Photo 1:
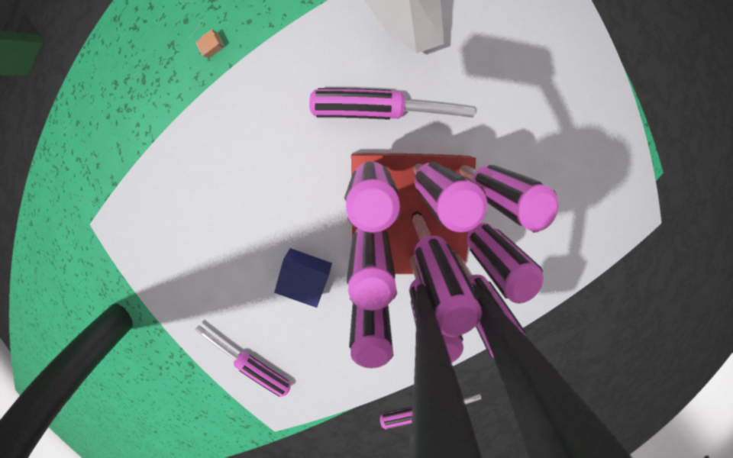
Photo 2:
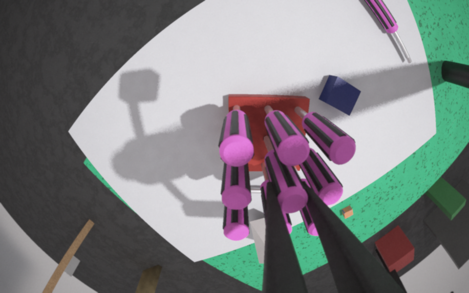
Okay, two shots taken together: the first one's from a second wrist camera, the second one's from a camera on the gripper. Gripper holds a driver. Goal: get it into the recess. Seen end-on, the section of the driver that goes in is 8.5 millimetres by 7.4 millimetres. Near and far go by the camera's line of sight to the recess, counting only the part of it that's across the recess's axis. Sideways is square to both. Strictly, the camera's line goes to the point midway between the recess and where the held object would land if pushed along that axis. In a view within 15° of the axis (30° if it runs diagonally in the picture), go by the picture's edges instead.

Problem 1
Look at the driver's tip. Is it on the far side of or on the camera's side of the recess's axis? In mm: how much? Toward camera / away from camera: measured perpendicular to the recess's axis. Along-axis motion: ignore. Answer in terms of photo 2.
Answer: Camera's side, 1.1 mm

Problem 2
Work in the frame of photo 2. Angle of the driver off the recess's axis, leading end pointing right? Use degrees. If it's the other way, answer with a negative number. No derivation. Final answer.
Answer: -1.2

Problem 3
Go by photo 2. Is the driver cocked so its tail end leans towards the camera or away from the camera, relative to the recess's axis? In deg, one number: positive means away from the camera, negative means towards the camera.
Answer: -2.6

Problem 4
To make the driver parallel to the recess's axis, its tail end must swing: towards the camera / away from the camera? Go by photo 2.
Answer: Away
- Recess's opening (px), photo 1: (416, 216)
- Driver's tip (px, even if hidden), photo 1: (417, 218)
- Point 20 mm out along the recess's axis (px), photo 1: (420, 223)
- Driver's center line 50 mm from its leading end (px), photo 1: (428, 244)
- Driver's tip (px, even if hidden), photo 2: (266, 138)
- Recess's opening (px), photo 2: (266, 138)
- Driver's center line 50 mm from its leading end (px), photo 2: (273, 154)
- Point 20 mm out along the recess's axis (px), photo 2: (268, 144)
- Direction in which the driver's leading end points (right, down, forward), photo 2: [0.01, -0.37, 0.93]

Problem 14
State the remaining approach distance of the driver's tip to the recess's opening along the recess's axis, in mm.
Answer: Hard to tell from this far: probably 0 to 8 mm. A closer look would help.
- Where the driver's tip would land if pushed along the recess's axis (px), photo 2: (266, 137)
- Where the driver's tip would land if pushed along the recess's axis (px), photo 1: (416, 217)

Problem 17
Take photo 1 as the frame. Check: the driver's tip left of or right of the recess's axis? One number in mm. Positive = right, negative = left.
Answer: -0.6
